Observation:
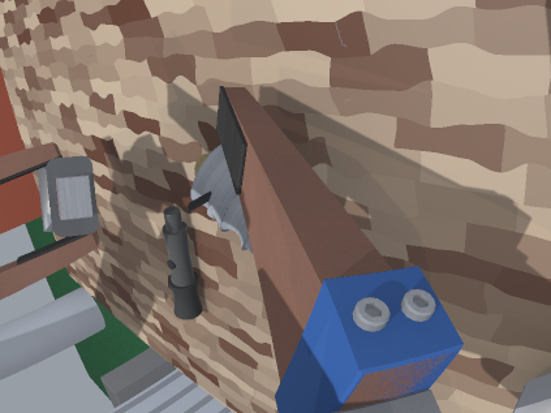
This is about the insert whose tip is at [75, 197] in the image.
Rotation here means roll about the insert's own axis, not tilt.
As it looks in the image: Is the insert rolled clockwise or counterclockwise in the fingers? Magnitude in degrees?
17.3 degrees clockwise
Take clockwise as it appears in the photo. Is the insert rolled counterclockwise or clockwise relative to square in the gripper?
clockwise
